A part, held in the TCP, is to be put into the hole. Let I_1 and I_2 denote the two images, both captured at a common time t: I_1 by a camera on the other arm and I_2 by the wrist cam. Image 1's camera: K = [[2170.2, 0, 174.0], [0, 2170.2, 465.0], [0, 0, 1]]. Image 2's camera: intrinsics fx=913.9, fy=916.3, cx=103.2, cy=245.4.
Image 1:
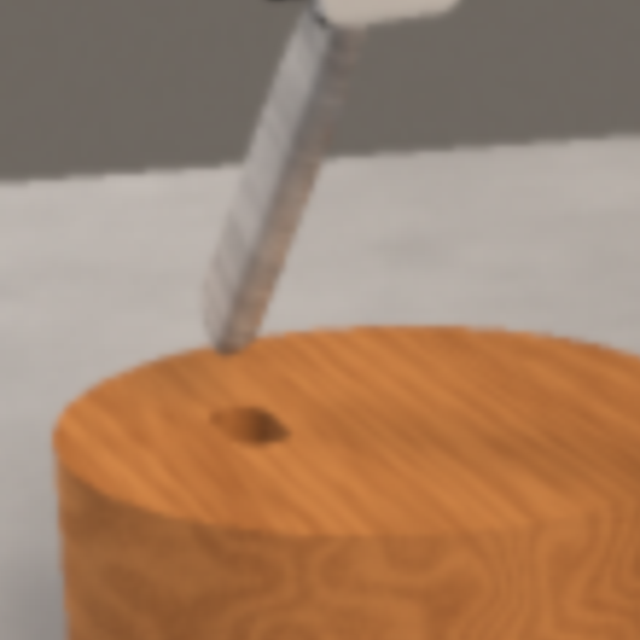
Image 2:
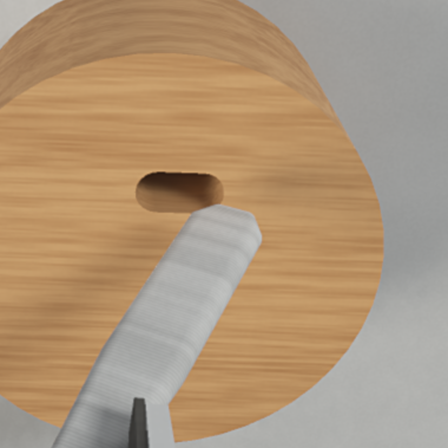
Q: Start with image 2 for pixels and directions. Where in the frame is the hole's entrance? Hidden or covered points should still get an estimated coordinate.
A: [179, 193]

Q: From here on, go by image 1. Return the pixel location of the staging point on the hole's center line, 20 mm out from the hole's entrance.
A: [243, 269]

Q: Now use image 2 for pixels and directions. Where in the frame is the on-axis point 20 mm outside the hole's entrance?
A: [188, 251]

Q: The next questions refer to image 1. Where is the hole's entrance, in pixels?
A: [249, 425]

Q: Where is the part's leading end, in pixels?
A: [219, 336]

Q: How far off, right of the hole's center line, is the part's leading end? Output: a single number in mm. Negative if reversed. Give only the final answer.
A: -3.4

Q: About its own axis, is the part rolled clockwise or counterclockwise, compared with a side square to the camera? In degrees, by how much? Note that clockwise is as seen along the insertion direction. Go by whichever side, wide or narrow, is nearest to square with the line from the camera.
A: Can't tell exactly from this view: probably between 9° counterclockwise and 37° counterclockwise. A closer look or another angle would help.

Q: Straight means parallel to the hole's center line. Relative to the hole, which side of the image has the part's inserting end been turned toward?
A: Left

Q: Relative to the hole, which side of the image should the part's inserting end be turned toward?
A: Right

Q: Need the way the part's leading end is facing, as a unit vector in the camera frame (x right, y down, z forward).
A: [-0.27, 0.72, 0.64]

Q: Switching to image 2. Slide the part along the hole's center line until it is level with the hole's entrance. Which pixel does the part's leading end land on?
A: [227, 188]

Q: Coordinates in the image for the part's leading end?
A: [233, 215]

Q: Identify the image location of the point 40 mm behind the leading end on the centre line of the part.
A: [129, 386]

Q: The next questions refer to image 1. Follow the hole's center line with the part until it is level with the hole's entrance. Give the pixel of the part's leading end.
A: [222, 408]

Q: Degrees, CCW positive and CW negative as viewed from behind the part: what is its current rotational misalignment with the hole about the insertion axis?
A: 2°

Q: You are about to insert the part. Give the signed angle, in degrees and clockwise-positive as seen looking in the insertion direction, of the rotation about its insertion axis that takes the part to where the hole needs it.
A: +2°

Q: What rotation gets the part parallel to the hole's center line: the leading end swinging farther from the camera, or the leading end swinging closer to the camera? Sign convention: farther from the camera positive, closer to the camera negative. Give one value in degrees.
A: -22

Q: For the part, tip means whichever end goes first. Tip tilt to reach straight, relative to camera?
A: 22° toward the camera.

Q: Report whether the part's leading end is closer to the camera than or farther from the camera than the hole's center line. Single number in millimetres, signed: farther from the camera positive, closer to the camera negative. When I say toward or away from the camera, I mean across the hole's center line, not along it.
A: 7.5

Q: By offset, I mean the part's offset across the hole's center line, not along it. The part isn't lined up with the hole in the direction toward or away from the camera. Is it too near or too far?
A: Too far

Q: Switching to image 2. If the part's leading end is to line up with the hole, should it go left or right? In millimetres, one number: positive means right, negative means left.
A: -8.2

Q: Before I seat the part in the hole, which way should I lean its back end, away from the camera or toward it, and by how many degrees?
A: Toward the camera, by 5 degrees.

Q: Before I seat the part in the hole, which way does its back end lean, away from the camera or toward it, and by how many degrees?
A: Away from the camera, by 5 degrees.
